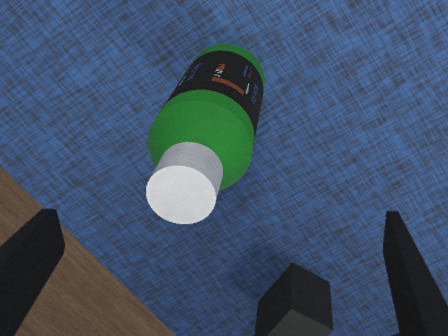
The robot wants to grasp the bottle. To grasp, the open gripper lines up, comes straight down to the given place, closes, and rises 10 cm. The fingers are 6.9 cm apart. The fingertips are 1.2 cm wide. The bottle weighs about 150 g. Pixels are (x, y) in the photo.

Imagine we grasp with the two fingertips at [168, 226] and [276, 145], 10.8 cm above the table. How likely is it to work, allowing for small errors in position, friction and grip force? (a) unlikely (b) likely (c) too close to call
a
